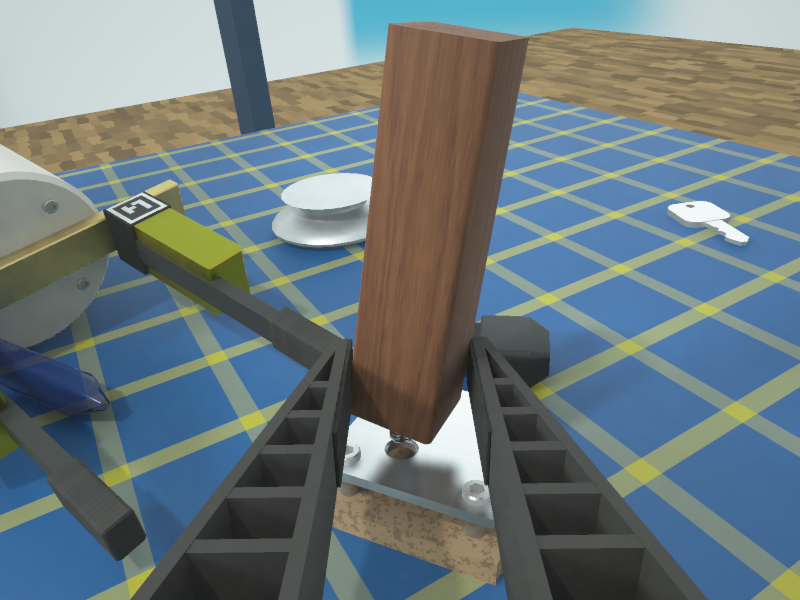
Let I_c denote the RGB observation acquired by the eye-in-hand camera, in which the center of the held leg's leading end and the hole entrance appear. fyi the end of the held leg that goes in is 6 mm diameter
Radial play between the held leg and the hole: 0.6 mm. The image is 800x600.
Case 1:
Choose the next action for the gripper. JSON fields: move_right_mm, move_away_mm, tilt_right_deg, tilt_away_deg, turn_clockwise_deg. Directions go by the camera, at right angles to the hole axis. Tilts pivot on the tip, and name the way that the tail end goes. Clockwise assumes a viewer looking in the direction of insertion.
{"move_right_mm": 0.1, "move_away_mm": -2.1, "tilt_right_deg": -8, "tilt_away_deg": 4, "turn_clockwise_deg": 0}
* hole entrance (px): [401, 448]
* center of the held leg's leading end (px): [400, 436]
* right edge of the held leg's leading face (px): [412, 437]
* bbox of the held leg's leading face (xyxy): [389, 428, 412, 444]
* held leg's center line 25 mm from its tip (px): [413, 352]
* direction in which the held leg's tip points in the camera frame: [-0.11, 0.87, 0.48]
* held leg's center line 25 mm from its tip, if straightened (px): [398, 347]
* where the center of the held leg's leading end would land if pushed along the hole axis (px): [401, 443]
